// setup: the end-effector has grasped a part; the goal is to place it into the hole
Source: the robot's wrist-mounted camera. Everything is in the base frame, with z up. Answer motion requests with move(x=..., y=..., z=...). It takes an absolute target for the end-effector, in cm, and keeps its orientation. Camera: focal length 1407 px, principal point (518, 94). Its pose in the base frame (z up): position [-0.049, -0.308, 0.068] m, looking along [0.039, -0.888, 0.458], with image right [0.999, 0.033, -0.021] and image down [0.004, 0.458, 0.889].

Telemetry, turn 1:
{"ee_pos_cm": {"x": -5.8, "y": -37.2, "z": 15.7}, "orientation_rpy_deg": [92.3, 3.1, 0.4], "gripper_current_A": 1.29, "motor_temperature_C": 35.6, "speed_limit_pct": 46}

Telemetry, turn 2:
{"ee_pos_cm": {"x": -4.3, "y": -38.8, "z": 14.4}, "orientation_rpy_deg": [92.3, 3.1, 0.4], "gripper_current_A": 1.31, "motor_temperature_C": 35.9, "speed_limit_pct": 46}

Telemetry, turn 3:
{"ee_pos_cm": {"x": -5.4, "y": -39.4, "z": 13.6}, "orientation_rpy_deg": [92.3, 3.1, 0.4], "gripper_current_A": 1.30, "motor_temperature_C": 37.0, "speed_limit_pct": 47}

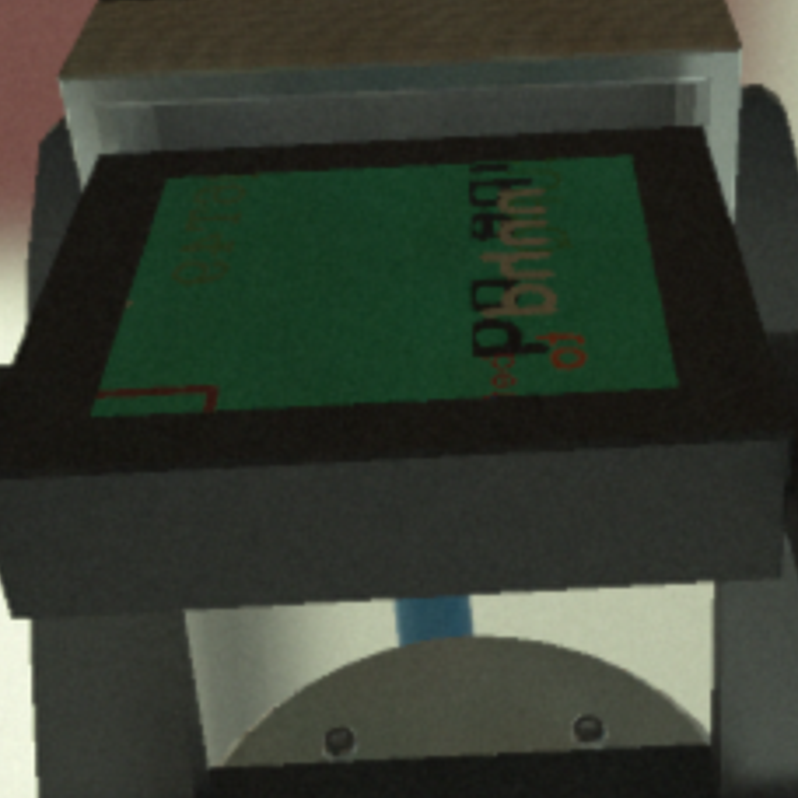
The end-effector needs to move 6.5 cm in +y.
move(x=-5.4, y=-32.9, z=13.6)
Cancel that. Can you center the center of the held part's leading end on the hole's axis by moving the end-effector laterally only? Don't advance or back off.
move(x=-5.4, y=-39.4, z=13.6)
